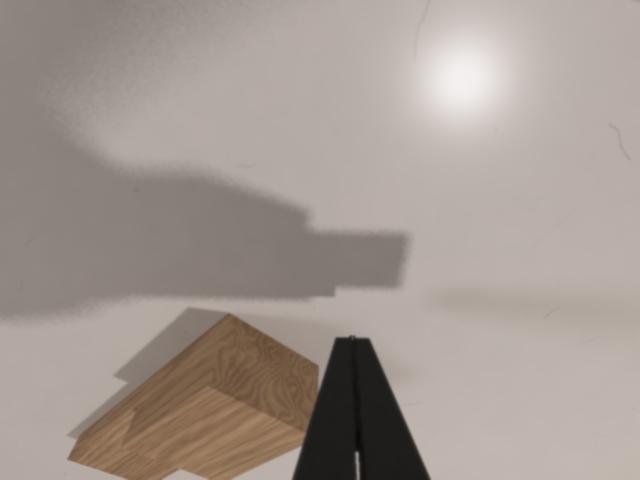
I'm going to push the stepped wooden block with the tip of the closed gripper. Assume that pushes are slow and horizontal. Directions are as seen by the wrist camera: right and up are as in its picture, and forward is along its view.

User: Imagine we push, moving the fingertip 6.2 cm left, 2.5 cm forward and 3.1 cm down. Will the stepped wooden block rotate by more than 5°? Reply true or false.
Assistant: true

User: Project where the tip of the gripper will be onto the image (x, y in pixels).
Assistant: (198, 402)

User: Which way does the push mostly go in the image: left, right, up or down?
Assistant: left

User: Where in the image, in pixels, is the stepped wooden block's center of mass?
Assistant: (194, 417)

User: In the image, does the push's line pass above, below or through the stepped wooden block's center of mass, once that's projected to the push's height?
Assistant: Above it
